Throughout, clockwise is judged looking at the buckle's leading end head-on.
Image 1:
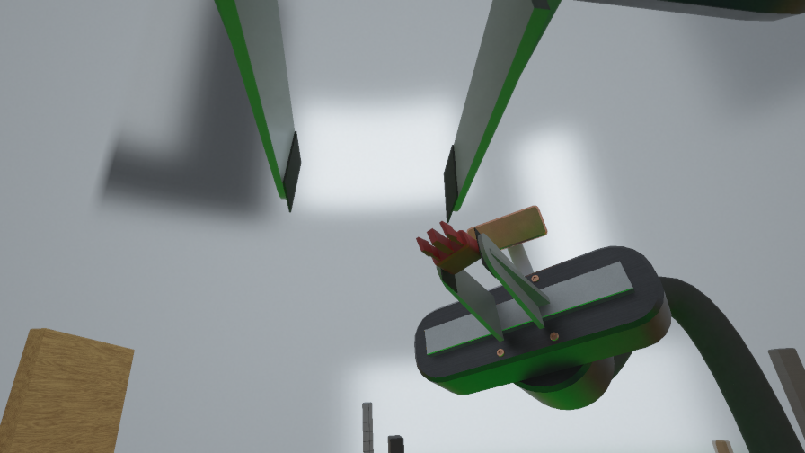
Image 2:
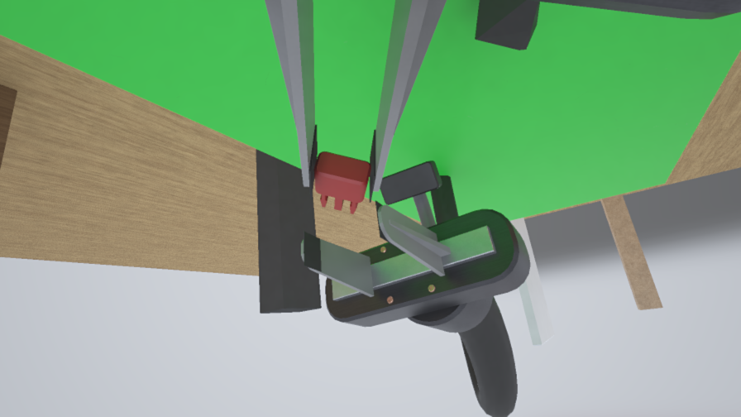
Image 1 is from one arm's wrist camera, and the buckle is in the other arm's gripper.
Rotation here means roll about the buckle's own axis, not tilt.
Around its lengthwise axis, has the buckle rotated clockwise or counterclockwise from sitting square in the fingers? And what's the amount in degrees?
Counterclockwise, 10°
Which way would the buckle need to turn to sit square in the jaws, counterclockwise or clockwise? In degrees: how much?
Clockwise, 10°
